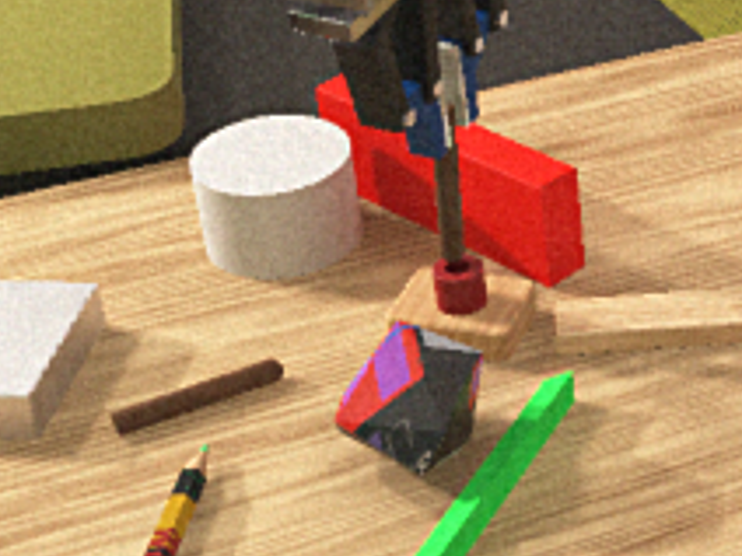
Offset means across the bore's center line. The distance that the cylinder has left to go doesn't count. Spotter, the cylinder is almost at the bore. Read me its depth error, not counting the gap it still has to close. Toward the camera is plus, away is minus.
-3 mm
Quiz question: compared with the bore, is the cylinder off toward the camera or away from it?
Away from it
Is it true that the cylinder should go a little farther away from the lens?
No
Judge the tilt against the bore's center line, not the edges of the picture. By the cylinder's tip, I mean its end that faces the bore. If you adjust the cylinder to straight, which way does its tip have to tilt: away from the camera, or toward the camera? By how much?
Away from the camera, 7.7 degrees
